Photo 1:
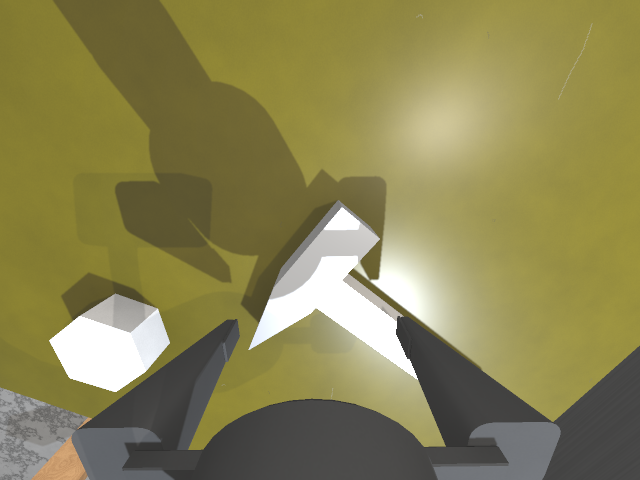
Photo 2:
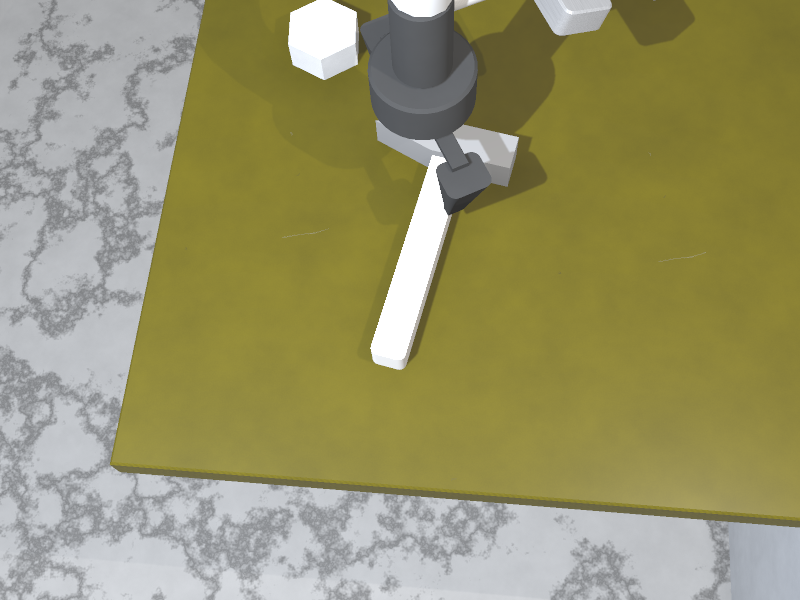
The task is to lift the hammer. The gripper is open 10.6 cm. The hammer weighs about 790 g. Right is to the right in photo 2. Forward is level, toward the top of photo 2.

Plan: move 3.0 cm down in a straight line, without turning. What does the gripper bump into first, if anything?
The hammer
